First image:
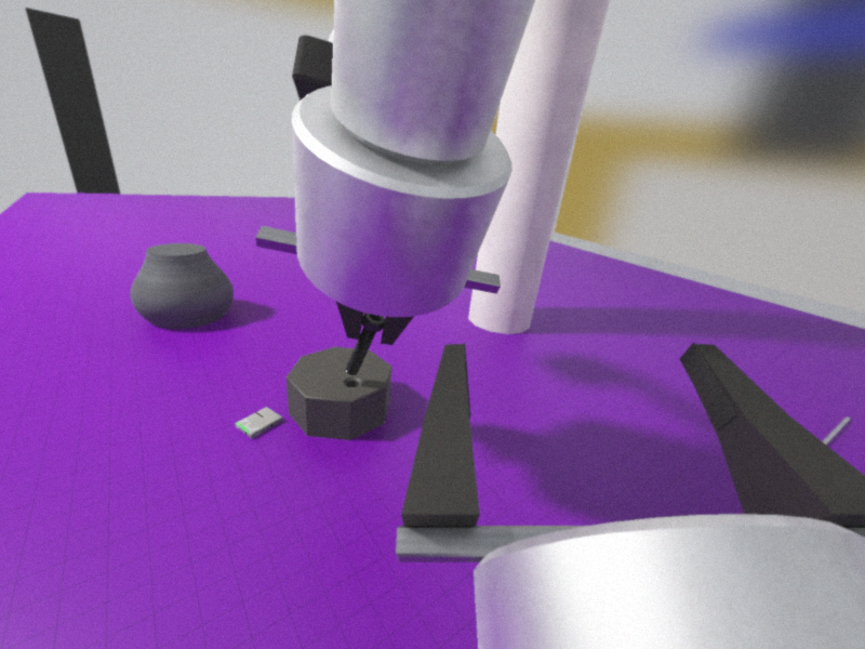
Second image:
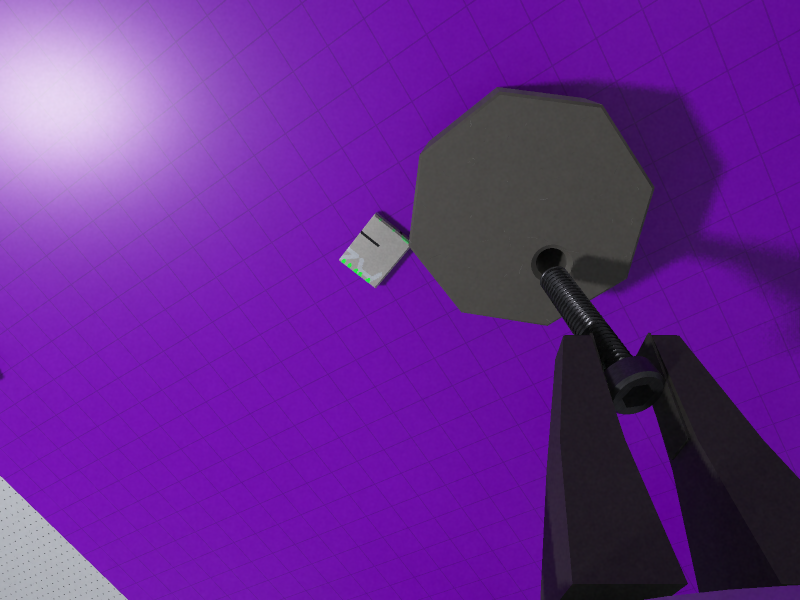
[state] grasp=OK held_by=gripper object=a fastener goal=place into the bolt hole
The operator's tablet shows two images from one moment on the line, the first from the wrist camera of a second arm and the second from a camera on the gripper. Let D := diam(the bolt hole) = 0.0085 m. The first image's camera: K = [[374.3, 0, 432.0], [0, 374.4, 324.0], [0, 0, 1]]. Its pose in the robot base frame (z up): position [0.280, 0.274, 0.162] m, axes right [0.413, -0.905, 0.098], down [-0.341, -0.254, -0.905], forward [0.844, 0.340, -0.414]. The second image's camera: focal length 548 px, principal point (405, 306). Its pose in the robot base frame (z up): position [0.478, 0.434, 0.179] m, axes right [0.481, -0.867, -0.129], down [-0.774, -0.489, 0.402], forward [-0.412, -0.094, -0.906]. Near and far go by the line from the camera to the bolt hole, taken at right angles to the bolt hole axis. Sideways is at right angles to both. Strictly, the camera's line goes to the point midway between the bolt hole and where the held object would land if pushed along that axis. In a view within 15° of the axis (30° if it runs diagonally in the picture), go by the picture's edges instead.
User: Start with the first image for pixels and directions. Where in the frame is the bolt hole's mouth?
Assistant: (352, 382)

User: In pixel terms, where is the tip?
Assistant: (351, 370)

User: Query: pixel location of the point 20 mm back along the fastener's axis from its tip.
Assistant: (361, 348)

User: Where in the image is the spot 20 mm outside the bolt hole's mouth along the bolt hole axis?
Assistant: (352, 354)

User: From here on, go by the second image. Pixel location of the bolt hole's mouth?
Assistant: (551, 264)

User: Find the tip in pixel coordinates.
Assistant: (553, 277)

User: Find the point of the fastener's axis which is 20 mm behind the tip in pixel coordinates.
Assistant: (586, 323)

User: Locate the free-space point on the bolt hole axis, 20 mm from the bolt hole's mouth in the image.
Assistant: (560, 290)

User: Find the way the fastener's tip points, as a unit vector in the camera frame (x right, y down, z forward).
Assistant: [-0.18, -0.59, 0.79]

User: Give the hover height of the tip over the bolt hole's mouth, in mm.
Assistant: 9

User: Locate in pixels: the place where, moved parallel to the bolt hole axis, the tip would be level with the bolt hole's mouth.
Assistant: (549, 266)

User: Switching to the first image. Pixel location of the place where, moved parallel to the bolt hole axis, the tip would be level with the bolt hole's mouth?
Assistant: (351, 382)

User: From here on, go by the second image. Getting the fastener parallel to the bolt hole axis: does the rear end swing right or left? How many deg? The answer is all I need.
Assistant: 11° left

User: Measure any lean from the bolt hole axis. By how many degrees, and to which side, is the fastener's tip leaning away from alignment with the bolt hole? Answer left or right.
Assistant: 11 degrees, left

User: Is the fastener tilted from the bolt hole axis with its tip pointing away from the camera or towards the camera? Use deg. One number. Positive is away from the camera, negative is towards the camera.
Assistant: -19
